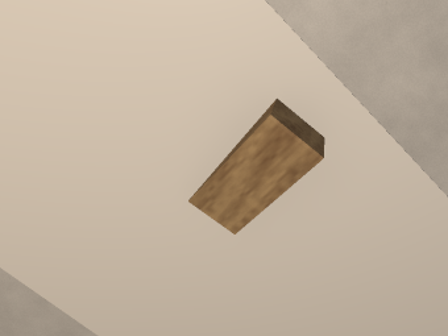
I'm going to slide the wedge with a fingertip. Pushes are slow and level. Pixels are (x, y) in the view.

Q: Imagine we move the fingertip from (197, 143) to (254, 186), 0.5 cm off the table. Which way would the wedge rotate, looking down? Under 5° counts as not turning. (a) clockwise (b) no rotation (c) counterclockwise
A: c
